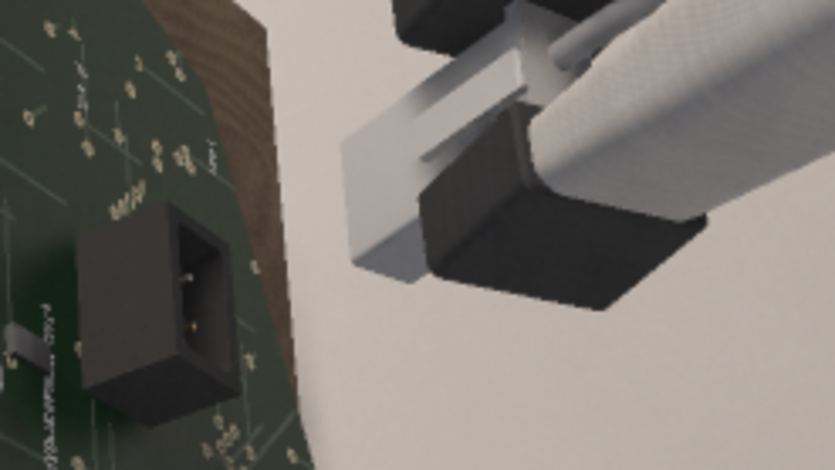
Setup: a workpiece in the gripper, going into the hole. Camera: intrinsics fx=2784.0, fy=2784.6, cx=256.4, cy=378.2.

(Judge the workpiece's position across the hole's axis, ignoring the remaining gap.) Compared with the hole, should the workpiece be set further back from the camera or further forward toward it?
Further back

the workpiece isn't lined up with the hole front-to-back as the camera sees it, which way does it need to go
back, away from the camera

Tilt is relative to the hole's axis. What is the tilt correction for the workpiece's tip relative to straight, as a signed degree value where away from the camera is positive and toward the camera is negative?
-17°

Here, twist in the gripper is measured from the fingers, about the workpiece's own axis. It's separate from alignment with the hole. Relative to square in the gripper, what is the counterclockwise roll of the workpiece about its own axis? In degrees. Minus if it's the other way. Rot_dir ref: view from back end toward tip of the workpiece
0

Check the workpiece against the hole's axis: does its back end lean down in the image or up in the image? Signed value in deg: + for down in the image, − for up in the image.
-10

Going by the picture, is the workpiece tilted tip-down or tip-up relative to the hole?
tip-down

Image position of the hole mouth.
(204, 297)

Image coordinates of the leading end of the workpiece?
(375, 213)

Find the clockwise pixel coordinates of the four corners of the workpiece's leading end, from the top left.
(337, 139), (401, 161), (413, 287), (348, 266)

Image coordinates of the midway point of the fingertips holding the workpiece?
(494, 137)

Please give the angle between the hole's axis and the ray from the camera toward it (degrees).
63°

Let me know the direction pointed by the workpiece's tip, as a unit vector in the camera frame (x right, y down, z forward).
[-0.60, 0.39, 0.70]

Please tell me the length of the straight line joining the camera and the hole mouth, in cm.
30.4 cm

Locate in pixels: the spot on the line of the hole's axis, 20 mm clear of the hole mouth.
(361, 238)

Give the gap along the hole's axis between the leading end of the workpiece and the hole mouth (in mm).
25.8 mm

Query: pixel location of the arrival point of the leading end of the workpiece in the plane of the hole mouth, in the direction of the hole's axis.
(167, 292)

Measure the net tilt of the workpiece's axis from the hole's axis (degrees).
20°
